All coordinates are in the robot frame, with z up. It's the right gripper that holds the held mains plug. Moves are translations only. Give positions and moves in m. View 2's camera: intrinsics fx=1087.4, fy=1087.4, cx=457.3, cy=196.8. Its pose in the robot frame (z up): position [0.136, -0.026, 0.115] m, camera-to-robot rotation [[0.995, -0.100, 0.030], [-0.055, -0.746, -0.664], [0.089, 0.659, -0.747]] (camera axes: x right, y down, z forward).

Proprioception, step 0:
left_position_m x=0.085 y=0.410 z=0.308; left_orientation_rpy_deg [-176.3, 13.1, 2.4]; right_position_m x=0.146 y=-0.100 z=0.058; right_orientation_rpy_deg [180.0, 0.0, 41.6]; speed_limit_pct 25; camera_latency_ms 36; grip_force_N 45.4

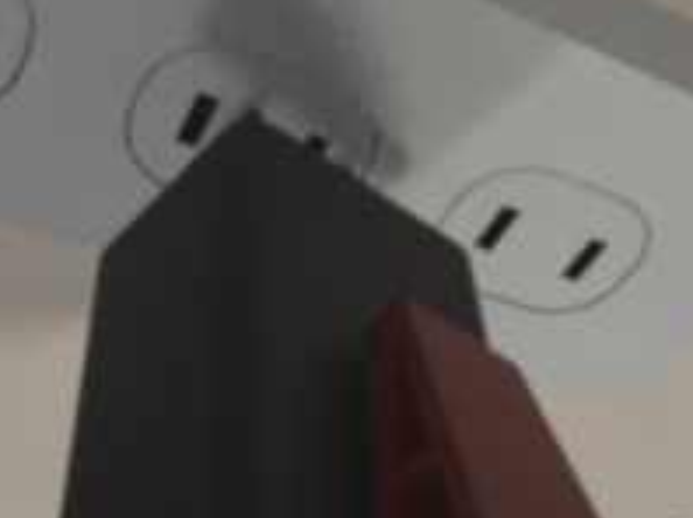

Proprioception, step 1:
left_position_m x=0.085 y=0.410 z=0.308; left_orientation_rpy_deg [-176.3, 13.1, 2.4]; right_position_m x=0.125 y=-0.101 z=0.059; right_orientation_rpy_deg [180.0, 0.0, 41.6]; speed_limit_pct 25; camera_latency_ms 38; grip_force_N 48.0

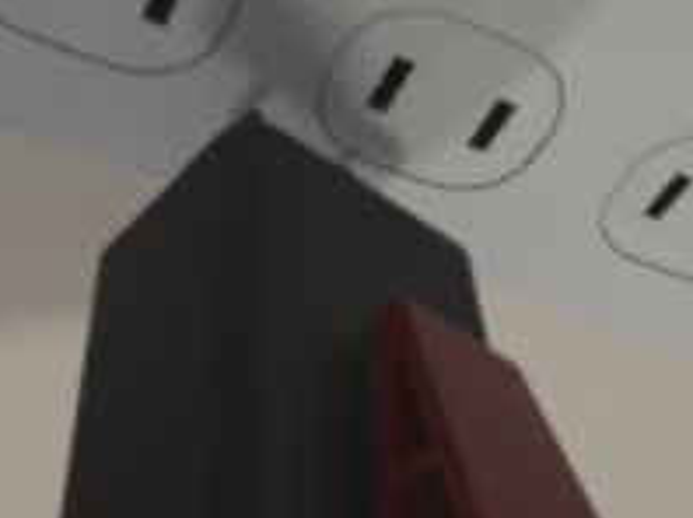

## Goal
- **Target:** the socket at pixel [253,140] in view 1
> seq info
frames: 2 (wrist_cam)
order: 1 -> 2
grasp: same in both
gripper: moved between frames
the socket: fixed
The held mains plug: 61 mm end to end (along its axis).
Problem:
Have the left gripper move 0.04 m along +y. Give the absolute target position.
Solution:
x=0.085 y=0.450 z=0.308
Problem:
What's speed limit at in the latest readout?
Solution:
25%
